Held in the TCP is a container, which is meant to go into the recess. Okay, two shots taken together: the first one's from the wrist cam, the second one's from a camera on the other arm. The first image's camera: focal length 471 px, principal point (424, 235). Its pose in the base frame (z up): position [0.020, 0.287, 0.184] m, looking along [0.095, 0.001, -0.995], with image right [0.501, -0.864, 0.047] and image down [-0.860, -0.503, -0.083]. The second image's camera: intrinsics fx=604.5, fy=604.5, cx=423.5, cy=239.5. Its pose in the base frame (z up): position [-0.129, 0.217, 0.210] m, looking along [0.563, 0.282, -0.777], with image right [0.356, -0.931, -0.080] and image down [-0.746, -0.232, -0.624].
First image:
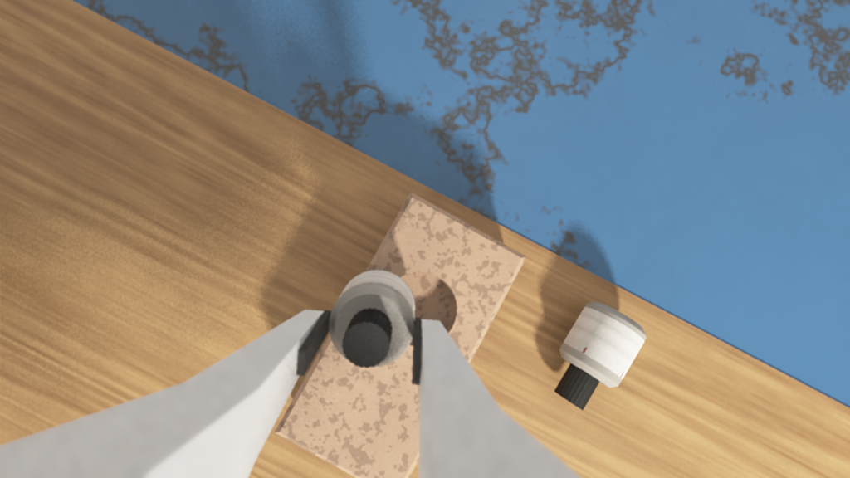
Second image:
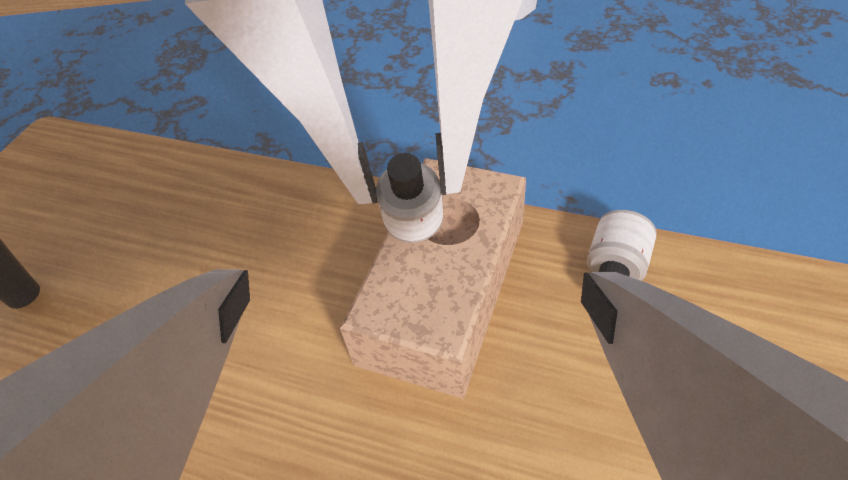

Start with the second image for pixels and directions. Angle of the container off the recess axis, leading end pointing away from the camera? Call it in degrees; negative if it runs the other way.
13

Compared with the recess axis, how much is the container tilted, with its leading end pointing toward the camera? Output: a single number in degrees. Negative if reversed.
-13

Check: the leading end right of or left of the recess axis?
left
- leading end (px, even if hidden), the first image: (378, 303)
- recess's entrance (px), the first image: (420, 308)
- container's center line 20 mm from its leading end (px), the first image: (372, 324)
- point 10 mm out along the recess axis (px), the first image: (421, 311)
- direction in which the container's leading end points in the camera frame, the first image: [-0.01, -0.13, 0.99]
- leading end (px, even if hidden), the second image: (413, 218)
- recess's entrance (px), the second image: (448, 220)
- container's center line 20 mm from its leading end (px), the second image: (408, 191)
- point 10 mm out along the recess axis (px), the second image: (447, 203)
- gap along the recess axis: 3.1 mm
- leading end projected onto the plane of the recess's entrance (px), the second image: (414, 223)
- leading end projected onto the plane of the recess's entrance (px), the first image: (378, 303)
